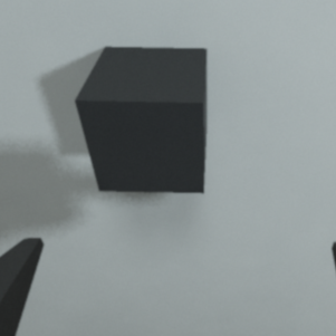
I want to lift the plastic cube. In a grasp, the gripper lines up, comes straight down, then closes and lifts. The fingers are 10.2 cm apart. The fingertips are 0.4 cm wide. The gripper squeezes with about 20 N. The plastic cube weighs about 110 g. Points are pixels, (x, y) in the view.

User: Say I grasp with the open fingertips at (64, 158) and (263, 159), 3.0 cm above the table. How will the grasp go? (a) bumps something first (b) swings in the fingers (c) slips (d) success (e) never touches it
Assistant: d
